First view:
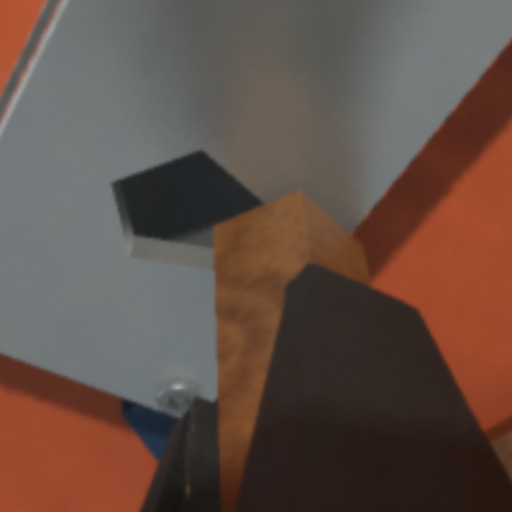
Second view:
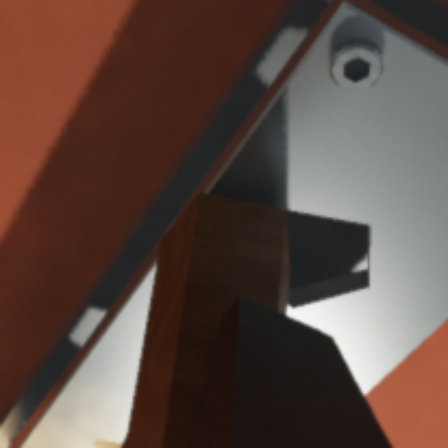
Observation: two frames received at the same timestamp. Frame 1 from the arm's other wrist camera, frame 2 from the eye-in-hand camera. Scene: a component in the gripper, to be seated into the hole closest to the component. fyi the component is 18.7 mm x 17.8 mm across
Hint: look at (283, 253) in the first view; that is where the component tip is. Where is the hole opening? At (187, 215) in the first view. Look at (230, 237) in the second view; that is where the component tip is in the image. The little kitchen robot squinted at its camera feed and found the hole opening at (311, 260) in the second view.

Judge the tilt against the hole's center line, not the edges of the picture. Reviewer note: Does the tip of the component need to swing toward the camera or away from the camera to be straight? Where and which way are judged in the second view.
The tip needs to swing 5° away from the camera.
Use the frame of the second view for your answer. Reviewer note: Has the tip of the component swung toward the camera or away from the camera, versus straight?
The tip has swung 5° toward the camera.
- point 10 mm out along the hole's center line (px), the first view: (182, 271)
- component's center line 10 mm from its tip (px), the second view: (224, 292)
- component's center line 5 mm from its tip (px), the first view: (286, 277)
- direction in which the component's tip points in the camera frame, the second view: [0.09, -0.77, 0.63]
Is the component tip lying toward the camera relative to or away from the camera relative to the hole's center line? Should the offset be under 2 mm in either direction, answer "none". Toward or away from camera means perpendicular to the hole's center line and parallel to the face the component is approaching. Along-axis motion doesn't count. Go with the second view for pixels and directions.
toward
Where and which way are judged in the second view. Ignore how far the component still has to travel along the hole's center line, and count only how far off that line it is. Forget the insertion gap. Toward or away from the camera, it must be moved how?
Away from the camera
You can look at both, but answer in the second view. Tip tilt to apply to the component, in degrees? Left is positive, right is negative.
+4°
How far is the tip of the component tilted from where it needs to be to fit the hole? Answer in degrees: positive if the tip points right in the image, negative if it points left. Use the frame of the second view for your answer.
+4°
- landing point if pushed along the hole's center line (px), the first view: (283, 247)
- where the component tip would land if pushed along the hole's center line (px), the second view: (230, 232)
